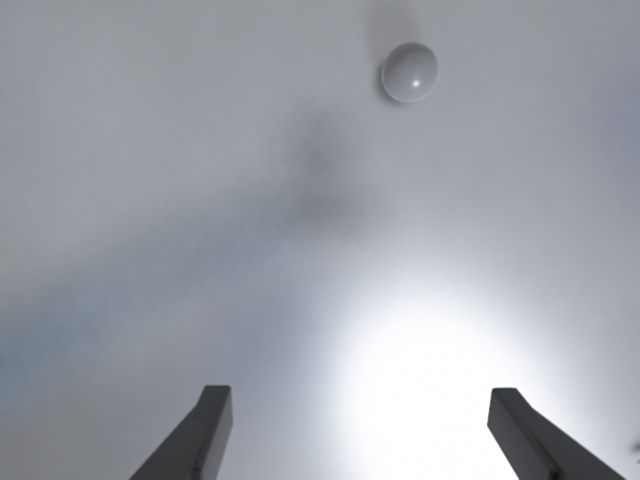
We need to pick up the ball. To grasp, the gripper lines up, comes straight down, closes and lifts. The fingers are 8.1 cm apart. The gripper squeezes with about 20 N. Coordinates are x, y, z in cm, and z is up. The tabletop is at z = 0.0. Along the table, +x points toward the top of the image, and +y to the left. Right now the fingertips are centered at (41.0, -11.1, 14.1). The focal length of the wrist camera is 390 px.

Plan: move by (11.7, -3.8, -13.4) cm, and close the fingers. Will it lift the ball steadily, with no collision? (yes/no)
yes
